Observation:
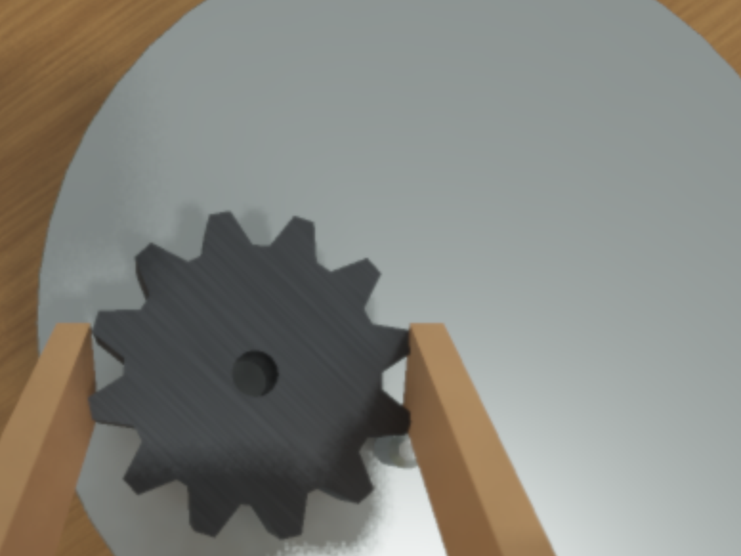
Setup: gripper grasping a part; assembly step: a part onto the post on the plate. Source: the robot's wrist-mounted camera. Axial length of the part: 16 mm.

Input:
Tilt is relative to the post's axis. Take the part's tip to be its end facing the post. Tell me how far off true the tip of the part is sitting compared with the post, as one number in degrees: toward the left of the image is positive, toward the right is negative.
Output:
6°
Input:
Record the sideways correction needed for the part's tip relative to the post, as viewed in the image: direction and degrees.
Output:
Right, 6°
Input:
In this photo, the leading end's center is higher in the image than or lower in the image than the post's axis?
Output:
higher
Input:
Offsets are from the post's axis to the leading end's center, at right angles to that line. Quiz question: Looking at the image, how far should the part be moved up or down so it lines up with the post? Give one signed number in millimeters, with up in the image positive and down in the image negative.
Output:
-12.1 mm
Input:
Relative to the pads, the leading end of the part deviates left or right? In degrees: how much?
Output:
left, 6°
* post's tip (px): (409, 450)
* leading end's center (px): (244, 381)
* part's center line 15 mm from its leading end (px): (254, 374)
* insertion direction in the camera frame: [0.00, 0.05, 1.00]
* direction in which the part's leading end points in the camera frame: [-0.11, 0.07, 0.99]
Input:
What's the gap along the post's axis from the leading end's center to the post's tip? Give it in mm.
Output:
Can't tell exactly when looking along the axis: about 0 to 16 mm. A look from the side would help.
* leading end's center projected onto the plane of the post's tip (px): (244, 383)
